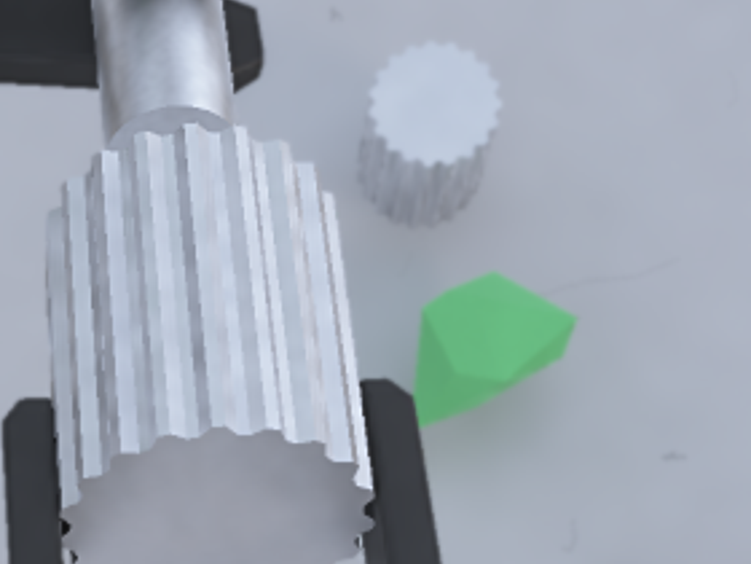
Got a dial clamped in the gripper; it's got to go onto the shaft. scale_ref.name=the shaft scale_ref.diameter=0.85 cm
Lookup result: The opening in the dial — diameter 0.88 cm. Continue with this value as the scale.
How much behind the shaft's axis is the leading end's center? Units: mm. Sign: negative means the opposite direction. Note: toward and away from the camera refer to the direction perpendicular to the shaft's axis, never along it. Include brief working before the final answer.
Leading end at (189, 232), shaft at (173, 156)
Gap along the axis ≈ 8.5 mm
Pushed straight on, it lands at (178, 128)
Its miss has a component of 27.4 px toward the viewer
Scale that way ≈ 11.68 px/mm
Offset = 27.4 / 11.68 = 2.3 mm
Final answer: -2.3
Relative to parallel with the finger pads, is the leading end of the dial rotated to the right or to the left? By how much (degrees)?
1° right
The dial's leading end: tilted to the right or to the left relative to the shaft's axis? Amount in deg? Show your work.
Leading end at (189, 232)
20 mm back along its center line: (214, 504)
If it were straight, that would be at (220, 508)
The difference has a component of 5.4 px to the left
At about 18.13 px/mm, that's 5.4 / 18.13 = 0.3 mm
Its back end leans asin(0.3 / 20) = 1° that way, so its leading end points to the right
Final answer: 1° right
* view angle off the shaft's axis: 46°
